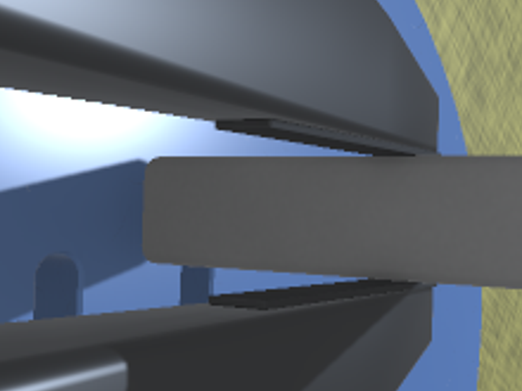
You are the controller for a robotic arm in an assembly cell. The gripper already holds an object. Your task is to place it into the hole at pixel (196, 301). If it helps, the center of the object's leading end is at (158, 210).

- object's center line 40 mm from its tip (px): (463, 220)
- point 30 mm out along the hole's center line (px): (392, 321)
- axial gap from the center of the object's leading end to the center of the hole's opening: 1.9 mm
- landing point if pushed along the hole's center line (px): (147, 209)
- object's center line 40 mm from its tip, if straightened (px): (456, 219)
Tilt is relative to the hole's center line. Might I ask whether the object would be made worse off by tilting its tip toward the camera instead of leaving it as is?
Yes
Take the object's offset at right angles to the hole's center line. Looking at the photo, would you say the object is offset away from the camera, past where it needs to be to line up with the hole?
No
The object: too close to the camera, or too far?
Too close
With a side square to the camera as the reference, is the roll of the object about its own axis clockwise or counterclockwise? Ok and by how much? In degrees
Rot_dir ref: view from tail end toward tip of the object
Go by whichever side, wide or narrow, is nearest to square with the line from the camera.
0 degrees
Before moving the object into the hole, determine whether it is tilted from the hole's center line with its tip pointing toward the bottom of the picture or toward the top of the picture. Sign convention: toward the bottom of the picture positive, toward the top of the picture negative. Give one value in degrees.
0
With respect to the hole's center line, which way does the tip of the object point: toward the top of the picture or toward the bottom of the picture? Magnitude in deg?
0 degrees
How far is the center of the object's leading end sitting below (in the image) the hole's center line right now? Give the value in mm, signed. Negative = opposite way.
-11.1
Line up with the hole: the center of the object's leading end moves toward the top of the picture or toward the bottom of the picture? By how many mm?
down, 11.1 mm
